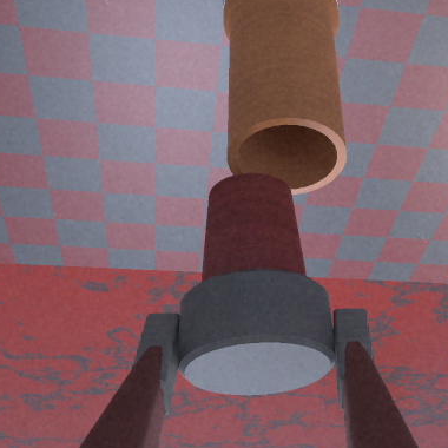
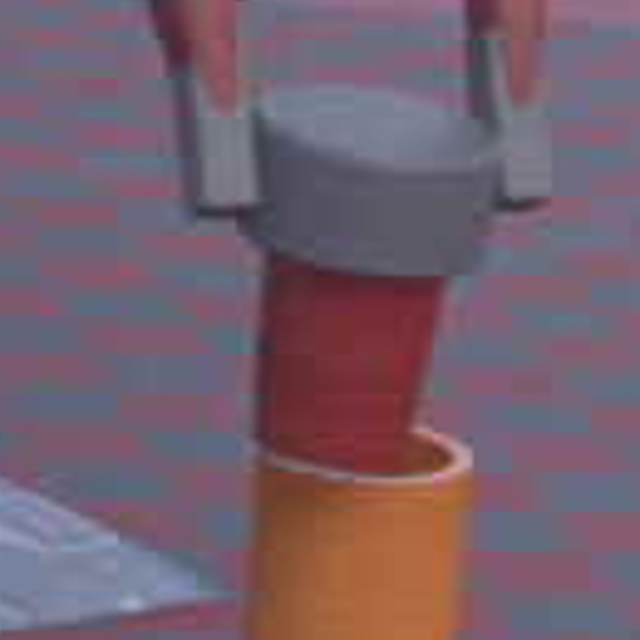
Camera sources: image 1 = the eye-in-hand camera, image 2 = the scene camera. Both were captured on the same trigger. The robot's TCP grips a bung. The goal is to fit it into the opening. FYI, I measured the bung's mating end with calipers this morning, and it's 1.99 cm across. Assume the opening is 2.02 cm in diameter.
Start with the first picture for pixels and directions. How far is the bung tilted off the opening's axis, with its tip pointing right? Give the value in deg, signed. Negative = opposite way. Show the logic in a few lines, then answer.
Tip at (250, 197)
30 mm back along its center line: (256, 333)
If it were straight, that would be at (250, 329)
The difference has a component of 5.5 px right
At about 5.52 px/mm, that's 5.5 / 5.52 = 1.0 mm
Its rear end leans asin(1.0 / 30) = 2° that way, so its tip points left
So: -2

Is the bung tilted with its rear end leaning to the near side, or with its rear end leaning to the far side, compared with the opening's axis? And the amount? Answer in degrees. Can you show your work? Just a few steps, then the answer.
If it were straight, the bung would be seen about 53° from end-on
It's seen about 56° from end-on
Its rear end leans 56 - 53 = 3° to the far side, so its tip points to the near side
So: 3 deg to the far side

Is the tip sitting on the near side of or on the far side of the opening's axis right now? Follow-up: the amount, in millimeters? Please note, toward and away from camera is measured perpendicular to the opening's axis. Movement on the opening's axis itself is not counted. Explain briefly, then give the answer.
The first picture: tip at (250, 197), opening at (287, 158)
The second picture: tip at (328, 444), opening at (365, 449)
Let g be the gap along the axis, d the offset away from the first picture's camera, and s the offset to the right in the first picture
s ≈ -7.6 mm
In the first picture it looks 7.5 mm out along the axis: 0.77 g + 0.64 d + 0.02 s = 7.5
In the second picture it looks 0.2 mm out along the axis: 0.96 g - 0.27 d + 0.11 s = 0.2
Solving: g = 3.3 mm, d = 8.0 mm
So: 8.0 mm to the far side

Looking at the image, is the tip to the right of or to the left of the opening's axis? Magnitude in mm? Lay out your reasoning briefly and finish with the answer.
Tip at (250, 197), opening at (287, 158)
Gap along the axis ≈ 3.3 mm
Pushed straight in, it lands at (250, 184)
Its miss has a component of 37.2 px left
Scale that way ≈ 4.91 px/mm
Offset = 37.2 / 4.91 = 7.6 mm
So: 7.6 mm left

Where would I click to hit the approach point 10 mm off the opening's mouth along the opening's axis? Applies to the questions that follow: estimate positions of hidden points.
(288, 199)

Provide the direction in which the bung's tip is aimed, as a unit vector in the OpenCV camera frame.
[-0.08, -0.83, 0.55]

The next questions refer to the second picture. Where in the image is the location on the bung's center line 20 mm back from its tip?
(354, 272)

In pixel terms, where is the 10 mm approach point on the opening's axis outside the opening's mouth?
(373, 364)

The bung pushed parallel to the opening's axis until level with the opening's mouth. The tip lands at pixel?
(326, 473)

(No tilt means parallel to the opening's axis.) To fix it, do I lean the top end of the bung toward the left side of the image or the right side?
Left side

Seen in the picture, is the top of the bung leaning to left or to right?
right

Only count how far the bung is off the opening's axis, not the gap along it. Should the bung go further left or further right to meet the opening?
right

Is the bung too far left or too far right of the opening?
left
